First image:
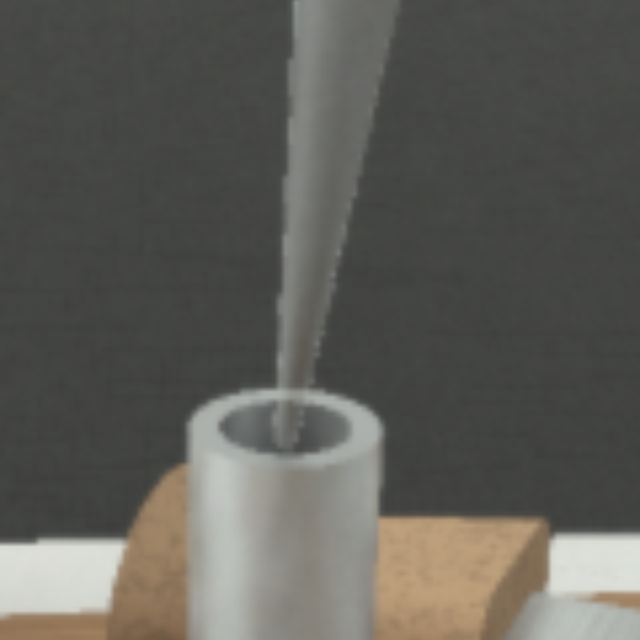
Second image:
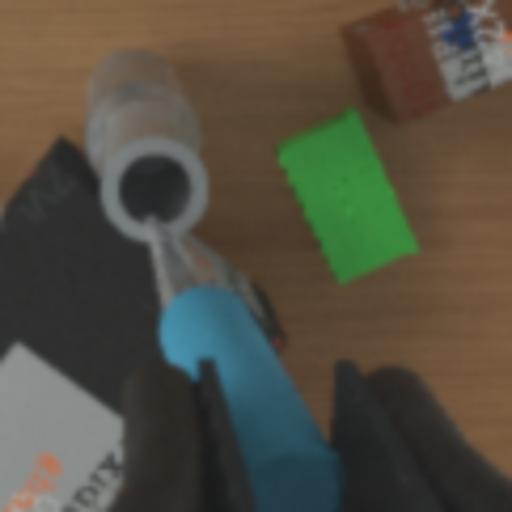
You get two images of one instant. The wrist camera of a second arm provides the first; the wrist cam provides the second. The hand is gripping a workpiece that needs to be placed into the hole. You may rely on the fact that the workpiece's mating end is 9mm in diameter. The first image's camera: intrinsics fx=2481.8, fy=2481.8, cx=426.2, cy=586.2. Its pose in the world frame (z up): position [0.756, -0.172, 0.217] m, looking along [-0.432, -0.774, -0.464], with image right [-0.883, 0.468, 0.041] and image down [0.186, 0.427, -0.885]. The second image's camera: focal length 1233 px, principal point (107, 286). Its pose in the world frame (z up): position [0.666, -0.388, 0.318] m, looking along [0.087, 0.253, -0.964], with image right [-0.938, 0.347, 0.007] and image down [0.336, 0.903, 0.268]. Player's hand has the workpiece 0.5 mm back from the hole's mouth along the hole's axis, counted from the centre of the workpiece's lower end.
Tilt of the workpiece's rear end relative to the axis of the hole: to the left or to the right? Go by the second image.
Right

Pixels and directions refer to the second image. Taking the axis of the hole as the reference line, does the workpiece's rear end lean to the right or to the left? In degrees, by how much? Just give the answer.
6° right

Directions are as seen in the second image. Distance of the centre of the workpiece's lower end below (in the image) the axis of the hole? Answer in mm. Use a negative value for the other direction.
+4.6

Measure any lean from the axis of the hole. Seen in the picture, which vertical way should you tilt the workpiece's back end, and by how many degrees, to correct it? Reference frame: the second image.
Up, 4°
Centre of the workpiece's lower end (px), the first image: (285, 444)
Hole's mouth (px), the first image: (286, 427)
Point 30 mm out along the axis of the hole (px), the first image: (291, 88)
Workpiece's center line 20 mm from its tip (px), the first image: (314, 227)
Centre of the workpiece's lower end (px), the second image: (151, 219)
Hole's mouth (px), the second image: (154, 190)
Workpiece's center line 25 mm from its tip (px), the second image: (177, 271)
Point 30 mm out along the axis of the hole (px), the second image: (164, 233)
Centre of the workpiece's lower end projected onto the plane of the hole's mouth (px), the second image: (151, 219)
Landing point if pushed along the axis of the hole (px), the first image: (285, 449)

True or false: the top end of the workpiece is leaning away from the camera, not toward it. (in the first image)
False
